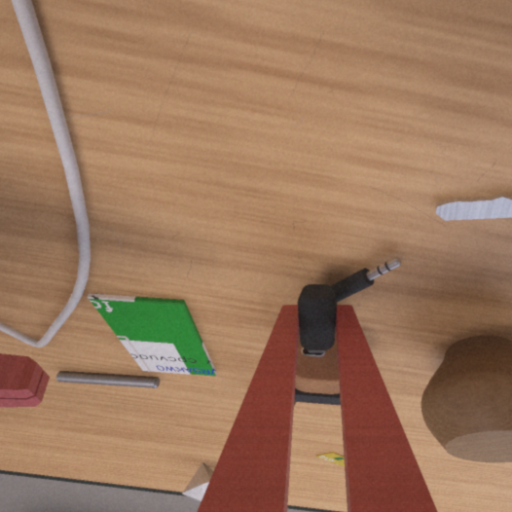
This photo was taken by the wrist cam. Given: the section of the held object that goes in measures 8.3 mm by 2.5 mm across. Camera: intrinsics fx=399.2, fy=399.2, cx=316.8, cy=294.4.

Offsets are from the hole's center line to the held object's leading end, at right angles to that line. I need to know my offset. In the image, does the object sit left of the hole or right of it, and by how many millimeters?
Right of it, 2 mm
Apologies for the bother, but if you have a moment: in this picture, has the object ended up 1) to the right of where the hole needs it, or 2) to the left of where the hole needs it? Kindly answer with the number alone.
1
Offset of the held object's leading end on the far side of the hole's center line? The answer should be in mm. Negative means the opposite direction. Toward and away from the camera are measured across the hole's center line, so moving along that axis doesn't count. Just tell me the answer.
0
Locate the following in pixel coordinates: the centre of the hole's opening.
(313,351)
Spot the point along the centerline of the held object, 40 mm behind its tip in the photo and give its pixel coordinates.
(317,292)
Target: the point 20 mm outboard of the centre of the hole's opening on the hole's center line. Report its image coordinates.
(312,325)
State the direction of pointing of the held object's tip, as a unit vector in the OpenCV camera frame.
[0.00, 0.61, 0.79]
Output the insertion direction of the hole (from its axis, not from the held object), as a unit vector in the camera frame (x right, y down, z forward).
[0.00, 0.61, 0.79]
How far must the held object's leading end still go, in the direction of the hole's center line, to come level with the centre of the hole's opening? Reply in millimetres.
0 mm
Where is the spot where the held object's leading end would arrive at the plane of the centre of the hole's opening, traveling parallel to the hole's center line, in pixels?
(317,350)
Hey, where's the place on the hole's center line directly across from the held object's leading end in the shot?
(313,351)
